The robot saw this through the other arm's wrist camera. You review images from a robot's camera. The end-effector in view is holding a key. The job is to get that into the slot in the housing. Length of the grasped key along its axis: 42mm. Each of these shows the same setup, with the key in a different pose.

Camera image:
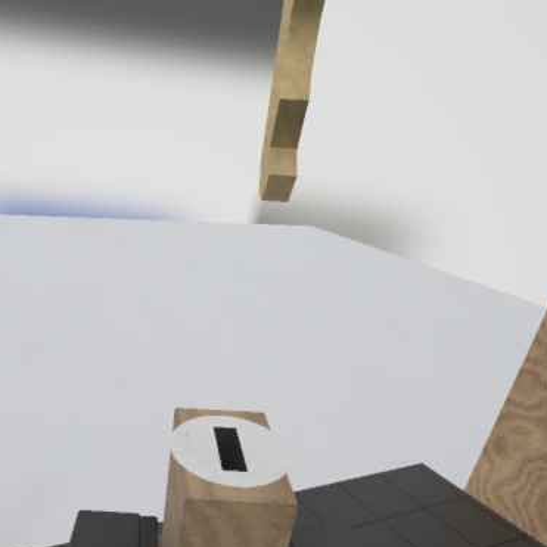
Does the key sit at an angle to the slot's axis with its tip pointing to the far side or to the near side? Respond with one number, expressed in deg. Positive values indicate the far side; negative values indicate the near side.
1
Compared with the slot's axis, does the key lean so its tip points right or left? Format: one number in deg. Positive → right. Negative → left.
0

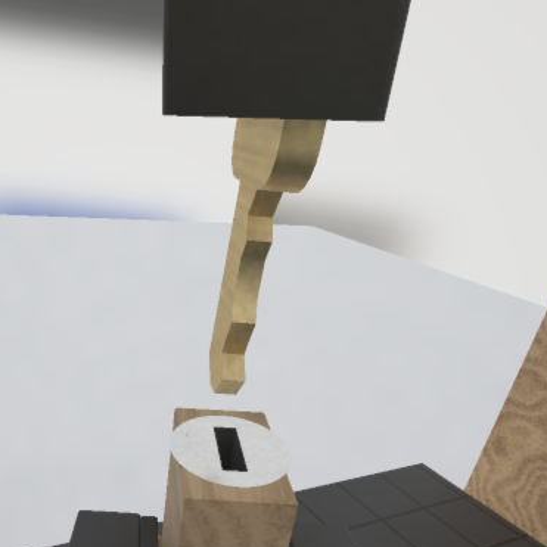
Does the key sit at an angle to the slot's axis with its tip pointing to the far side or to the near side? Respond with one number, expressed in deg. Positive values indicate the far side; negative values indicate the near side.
-4
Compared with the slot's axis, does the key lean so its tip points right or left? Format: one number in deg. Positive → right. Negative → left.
-3
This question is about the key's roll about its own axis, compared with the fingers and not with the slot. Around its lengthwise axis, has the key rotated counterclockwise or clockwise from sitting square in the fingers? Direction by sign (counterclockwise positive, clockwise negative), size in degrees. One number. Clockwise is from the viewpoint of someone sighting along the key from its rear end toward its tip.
17
